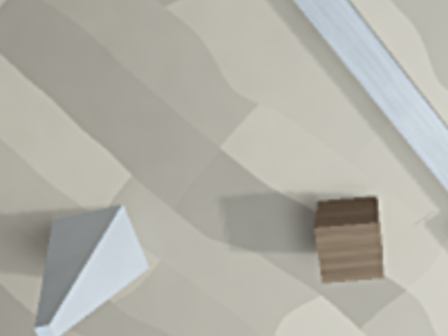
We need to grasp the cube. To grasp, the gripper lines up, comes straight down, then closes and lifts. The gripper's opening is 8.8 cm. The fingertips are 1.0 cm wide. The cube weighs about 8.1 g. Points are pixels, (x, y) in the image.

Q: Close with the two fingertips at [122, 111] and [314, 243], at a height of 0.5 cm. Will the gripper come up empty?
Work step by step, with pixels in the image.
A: Way in: a finger hits the cube at [318, 257].
Answer: Yes.
